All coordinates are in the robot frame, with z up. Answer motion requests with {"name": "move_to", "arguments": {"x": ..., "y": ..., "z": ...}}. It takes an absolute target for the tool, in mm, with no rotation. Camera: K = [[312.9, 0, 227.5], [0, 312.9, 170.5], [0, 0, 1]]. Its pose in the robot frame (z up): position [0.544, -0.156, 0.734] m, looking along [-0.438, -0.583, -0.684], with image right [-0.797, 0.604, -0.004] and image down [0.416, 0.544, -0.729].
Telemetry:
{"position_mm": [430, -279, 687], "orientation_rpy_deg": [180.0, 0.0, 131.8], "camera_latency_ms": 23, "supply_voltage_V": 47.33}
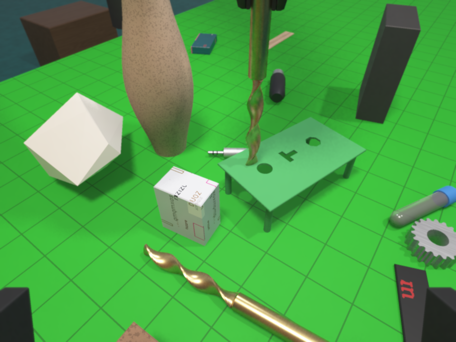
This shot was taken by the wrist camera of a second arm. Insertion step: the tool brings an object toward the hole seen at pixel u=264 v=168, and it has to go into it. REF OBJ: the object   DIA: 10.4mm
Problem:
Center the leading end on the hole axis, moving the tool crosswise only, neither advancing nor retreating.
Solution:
{"name": "move_to", "arguments": {"x": 426, "y": -269, "z": 687}}

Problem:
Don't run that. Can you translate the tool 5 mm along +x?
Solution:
{"name": "move_to", "arguments": {"x": 435, "y": -279, "z": 687}}
